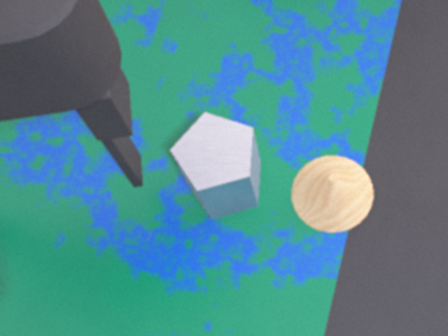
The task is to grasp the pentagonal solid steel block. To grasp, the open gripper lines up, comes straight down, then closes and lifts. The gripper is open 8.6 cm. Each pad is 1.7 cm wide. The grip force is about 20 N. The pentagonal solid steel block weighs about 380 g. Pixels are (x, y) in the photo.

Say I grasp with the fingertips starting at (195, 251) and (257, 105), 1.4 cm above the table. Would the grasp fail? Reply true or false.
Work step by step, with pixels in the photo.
Way in: clear.
The fingers overlap it by 3.0 cm from their tips.
Width at the pads: 3.8 cm
Once gripped, the pads press on it head-on.
Weight: about 380 g
Center of mass: (221, 168), 0.3 cm horizontally from the middle of where it's gripped
The pads can hold that.
Answer: false
